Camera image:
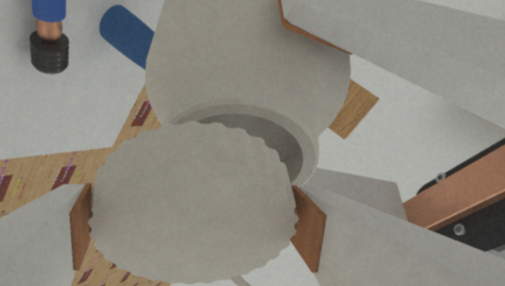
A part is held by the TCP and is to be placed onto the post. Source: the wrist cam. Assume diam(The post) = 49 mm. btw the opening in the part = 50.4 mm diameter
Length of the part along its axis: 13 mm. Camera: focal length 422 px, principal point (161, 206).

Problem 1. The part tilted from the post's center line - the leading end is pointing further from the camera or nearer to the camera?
further
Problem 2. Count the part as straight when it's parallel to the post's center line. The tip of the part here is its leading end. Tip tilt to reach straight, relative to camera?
5.3° toward the camera.
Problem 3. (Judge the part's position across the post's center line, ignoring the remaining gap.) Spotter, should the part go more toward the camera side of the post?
No
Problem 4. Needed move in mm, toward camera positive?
-1.6 mm
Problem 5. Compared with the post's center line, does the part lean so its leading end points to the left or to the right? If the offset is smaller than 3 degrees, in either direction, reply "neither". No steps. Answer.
left
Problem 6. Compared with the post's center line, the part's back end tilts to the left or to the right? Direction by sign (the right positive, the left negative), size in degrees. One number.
9.6
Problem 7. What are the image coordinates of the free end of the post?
(235, 161)
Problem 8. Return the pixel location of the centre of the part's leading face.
(190, 196)
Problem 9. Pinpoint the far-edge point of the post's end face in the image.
(227, 204)
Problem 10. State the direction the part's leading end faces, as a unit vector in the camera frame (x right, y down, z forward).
[0.01, -0.78, 0.63]
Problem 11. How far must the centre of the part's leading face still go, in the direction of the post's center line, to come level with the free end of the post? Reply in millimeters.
16.4 mm
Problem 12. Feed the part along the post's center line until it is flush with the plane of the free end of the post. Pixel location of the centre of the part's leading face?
(197, 154)
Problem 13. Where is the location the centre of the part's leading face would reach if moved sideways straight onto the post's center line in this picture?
(230, 205)
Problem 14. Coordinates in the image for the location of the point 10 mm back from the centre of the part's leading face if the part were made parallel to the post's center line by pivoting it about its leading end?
(185, 225)
